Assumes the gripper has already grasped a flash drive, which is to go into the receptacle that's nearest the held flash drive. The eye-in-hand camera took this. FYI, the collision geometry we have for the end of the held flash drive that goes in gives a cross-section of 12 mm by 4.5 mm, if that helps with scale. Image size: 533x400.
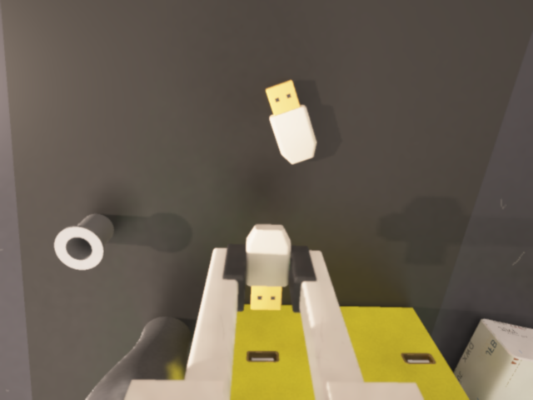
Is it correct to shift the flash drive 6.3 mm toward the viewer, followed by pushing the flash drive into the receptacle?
Not yet. That move goes the wrong way. Move the flash drive 6.3 mm away from the viewer. Then push it straight in.
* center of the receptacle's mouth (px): [262, 356]
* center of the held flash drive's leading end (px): [265, 306]
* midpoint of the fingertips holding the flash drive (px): [267, 260]
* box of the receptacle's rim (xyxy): [248, 352, 277, 360]
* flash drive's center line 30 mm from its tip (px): [268, 240]
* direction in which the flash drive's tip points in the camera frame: [-0.04, 0.94, 0.34]
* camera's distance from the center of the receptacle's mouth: 19.1 cm
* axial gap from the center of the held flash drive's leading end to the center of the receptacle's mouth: 30.5 mm
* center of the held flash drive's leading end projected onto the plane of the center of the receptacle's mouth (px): [262, 366]
